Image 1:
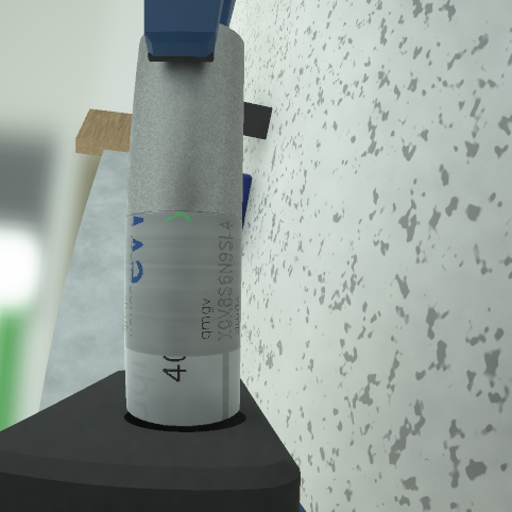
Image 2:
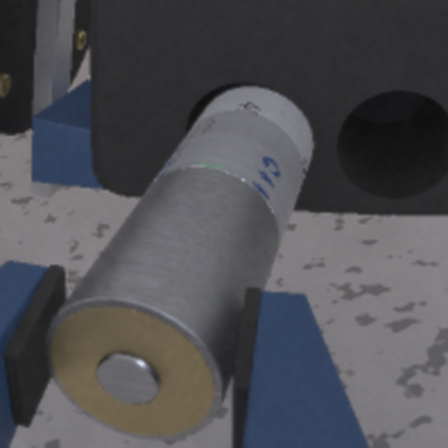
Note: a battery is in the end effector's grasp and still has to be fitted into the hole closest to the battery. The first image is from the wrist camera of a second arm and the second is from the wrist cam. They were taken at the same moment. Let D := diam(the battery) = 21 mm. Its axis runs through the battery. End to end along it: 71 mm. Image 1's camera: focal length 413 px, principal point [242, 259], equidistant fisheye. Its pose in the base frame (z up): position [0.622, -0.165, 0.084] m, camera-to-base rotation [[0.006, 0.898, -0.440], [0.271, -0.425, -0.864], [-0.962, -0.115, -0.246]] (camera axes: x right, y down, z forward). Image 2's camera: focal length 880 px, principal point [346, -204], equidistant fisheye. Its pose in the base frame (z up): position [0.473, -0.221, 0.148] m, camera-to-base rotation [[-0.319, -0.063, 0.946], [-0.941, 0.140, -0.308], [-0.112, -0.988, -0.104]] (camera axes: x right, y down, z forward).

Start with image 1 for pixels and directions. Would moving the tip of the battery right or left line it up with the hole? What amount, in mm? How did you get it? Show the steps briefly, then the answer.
Leading end at [183, 407], hole at [185, 416]
Gap along the axis ≈ 1.4 mm
Pushed straight in, it lands at [183, 414]
Its miss has a component of 1.8 px left
Scale that way ≈ 5.44 px/mm
Offset = 1.8 / 5.44 = 0.3 mm
Final answer: 0.3 mm right
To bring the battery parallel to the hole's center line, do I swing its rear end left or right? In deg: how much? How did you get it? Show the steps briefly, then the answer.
Leading end at [183, 407]
50 mm back along its center line: [186, 137]
If it were straight, that would be at [188, 149]
The difference has a component of 1.6 px left
At about 5.16 px/mm, that's 1.6 / 5.16 = 0.3 mm
Its rear end leans asin(0.3 / 50) = 0° that way
Final answer: 0°
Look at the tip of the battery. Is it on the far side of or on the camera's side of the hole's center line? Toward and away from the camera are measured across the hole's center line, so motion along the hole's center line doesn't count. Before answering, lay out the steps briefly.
Image 1: leading end at [183, 407], hole at [185, 416]
Image 2: leading end at [255, 139], hole at [246, 138]
Let g be the gap along the axis, d the offset away from image 1's camera, and s the offset to the right in image 1
s ≈ -0.3 mm
In image 1 it looks 1.8 mm out along the axis: 0.97 g + 0.22 d = 1.8
In image 2 it looks 1.7 mm across the axis (right is positive): 0.98 d + 0.2 s = 1.7
Solving: g = 1.4 mm, d = 1.8 mm
Final answer: Far side
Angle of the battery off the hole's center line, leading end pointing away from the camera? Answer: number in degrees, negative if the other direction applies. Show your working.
If it were straight, the battery would be seen about 78° from end-on
It's seen about 71° from end-on
Its rear end leans 78 - 71 = 7° towards the camera, so its leading end points away from the camera
Final answer: 7
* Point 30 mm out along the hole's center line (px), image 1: [186, 253]
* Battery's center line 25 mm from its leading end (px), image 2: [223, 201]
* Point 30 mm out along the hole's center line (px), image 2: [230, 216]
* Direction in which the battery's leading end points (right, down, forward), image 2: [0.10, -0.02, 0.99]
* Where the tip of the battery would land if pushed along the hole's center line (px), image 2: [256, 136]
